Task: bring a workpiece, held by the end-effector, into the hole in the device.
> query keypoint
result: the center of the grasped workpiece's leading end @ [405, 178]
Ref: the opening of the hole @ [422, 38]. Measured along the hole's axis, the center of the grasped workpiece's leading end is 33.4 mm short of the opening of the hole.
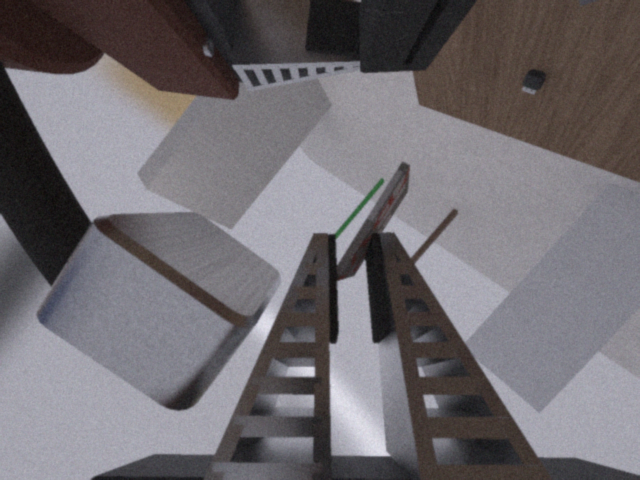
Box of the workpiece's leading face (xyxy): [402, 161, 410, 191]
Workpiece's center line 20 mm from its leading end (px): [366, 240]
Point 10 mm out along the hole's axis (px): [422, 81]
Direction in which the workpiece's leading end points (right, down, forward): [0.52, -0.85, -0.09]
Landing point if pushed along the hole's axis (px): [406, 45]
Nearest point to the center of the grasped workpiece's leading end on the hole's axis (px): [421, 176]
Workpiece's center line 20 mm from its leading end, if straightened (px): [405, 251]
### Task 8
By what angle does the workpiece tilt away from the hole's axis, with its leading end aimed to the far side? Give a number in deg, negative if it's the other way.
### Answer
12.8
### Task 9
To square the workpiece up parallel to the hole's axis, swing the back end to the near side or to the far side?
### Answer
Far side
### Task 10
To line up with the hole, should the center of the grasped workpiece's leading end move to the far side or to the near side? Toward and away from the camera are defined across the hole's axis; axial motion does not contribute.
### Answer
Near side
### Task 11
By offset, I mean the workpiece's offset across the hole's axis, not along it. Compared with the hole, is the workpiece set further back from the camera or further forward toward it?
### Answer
Further back
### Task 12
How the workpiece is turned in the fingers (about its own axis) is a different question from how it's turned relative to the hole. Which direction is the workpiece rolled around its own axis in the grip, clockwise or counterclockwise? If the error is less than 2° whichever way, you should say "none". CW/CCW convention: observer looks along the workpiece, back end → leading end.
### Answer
Counterclockwise
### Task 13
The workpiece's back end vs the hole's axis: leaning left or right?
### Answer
Left
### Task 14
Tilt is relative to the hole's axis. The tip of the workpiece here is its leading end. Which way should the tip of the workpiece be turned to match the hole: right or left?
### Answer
Left
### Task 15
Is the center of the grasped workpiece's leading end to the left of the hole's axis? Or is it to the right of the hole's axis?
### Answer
Left
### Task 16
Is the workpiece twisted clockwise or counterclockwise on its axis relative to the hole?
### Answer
Counterclockwise
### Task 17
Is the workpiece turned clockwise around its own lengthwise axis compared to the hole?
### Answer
No
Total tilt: 33.4°
